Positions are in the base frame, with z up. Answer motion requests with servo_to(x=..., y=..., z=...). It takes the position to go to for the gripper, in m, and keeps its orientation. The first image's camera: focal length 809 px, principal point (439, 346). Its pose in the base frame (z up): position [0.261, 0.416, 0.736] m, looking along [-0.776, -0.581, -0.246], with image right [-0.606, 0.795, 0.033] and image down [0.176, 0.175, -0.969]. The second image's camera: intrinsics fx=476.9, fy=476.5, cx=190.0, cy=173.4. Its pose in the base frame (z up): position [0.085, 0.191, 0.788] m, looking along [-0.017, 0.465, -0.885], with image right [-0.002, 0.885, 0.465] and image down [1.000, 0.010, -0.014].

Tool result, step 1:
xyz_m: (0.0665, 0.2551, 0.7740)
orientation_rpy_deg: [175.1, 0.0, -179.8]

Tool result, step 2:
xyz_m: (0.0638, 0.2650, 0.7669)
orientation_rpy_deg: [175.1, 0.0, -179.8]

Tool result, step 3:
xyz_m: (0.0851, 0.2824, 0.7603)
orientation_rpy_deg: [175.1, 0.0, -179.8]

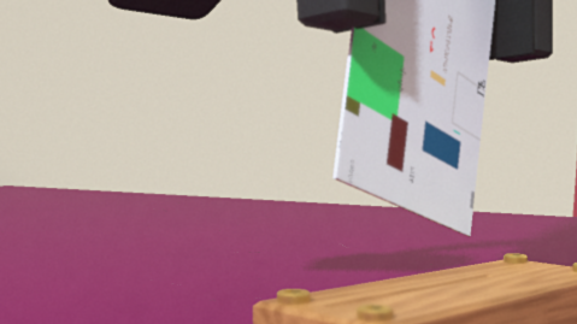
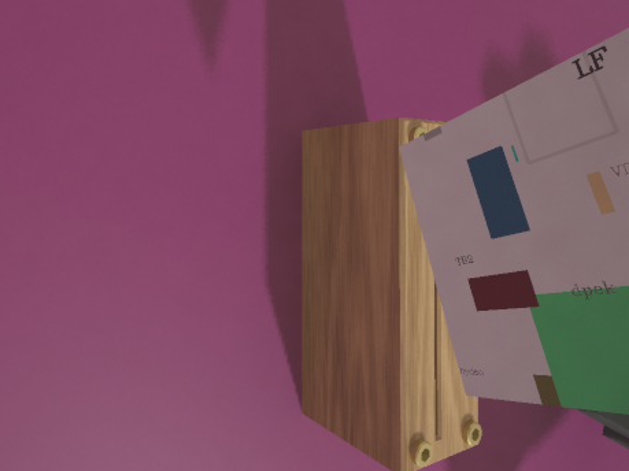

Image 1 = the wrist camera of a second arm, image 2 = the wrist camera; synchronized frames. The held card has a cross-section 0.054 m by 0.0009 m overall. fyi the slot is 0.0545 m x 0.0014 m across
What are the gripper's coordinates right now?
(0.0851, 0.2824, 0.7603)

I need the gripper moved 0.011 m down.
servo_to(x=0.0851, y=0.2824, z=0.7493)

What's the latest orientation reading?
[175.1, 0.0, -179.8]
